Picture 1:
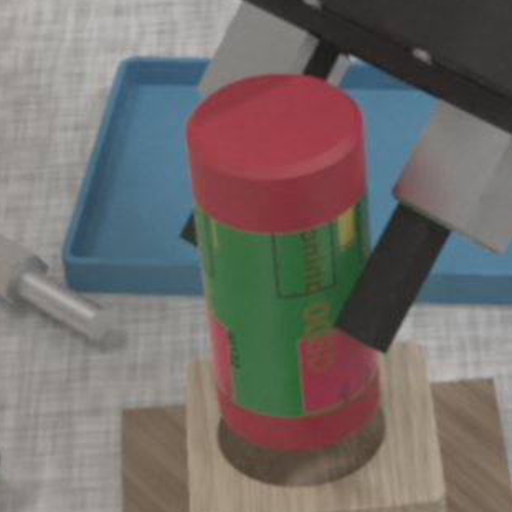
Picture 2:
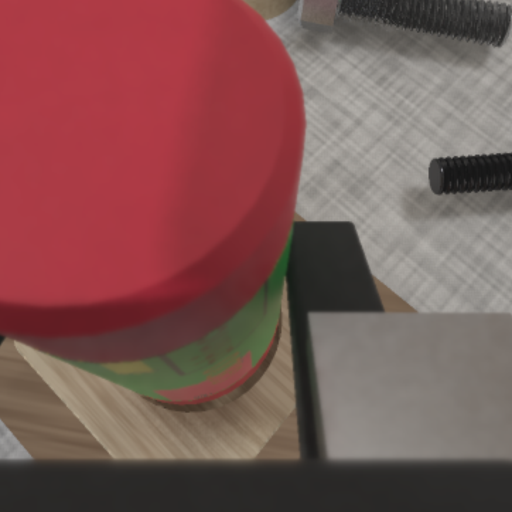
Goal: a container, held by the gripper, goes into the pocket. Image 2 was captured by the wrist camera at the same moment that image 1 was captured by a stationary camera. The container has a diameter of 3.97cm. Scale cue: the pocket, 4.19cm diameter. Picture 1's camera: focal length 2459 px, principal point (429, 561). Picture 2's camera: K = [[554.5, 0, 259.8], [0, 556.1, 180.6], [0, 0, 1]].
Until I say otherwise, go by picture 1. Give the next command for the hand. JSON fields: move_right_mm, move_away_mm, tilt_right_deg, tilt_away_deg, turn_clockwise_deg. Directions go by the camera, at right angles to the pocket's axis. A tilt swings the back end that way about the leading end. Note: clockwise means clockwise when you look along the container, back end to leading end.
{"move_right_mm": -0.2, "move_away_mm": -0.1, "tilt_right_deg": 0, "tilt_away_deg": 0, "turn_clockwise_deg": 0}
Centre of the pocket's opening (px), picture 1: (301, 429)
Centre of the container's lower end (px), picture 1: (299, 401)
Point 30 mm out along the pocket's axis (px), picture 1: (292, 336)
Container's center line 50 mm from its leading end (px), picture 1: (284, 237)
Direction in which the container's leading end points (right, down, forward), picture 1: [0.03, 0.71, 0.71]
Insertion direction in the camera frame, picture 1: [0.03, 0.71, 0.71]
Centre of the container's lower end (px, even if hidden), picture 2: (190, 309)
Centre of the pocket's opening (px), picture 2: (194, 317)
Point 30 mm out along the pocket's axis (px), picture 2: (177, 284)
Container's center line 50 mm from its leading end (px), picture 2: (150, 232)
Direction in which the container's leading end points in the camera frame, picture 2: [0.00, 0.43, 0.90]
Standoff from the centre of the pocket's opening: 9.2 mm
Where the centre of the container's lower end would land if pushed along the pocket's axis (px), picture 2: (194, 318)
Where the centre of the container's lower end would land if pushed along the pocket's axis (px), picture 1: (302, 429)
